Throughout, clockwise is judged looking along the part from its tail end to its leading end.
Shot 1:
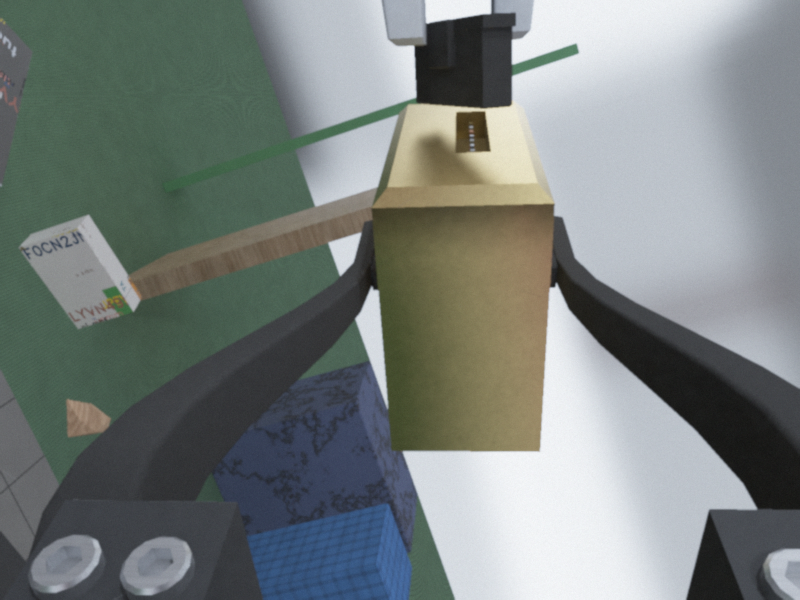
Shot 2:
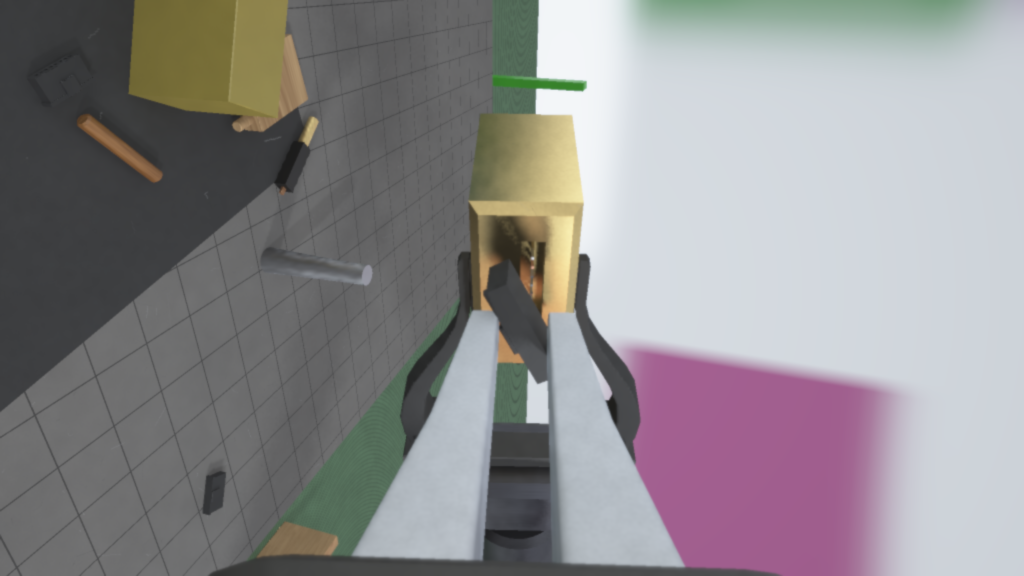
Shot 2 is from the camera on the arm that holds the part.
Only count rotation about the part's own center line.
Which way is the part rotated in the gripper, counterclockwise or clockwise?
Counterclockwise
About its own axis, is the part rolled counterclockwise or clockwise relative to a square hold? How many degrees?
Counterclockwise, 27°
